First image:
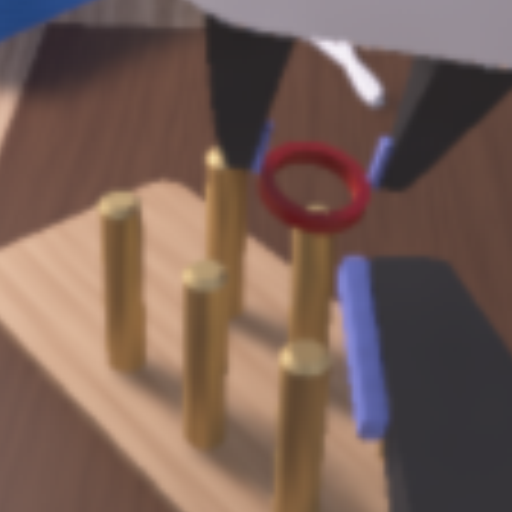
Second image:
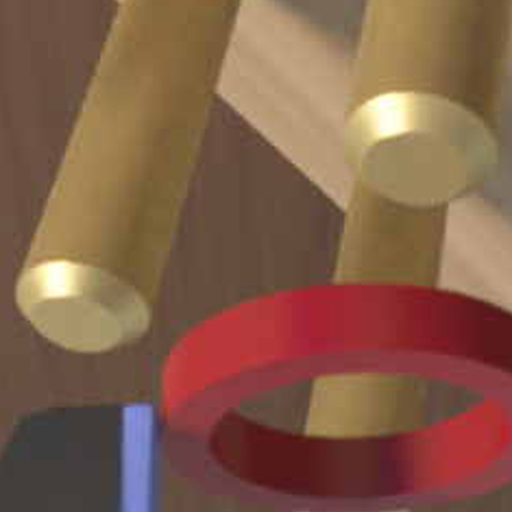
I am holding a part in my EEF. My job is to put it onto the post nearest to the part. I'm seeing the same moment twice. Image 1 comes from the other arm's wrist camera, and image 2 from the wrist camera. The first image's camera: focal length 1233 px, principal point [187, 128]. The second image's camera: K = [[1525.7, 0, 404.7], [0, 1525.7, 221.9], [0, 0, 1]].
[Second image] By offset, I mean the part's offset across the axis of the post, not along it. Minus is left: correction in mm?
1.8 mm
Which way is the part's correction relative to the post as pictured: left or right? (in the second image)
Right
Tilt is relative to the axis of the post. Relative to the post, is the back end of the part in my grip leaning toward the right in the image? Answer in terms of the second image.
Yes
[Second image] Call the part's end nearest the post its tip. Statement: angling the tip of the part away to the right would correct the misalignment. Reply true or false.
true
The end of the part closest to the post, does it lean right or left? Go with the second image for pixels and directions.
It leans left.
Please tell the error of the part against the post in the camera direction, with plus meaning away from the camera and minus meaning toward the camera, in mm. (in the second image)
+9.1 mm
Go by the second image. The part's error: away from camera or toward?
Away from the camera.
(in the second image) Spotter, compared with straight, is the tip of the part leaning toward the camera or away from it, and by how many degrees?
Toward the camera, 9°
